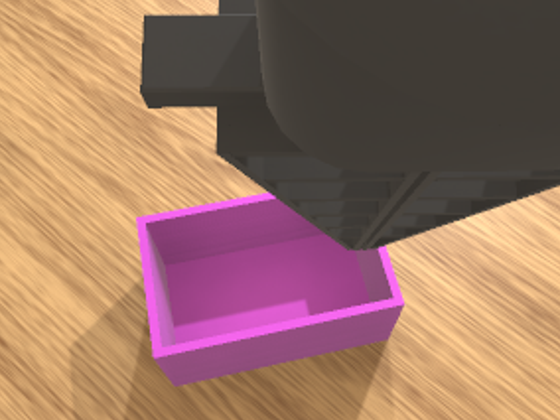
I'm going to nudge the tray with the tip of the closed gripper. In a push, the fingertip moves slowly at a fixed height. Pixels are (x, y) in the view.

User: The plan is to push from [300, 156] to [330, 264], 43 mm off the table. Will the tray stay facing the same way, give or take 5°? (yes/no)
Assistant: no

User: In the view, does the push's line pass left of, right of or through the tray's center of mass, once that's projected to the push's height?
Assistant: Right of it

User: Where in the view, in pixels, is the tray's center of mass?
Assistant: [268, 285]
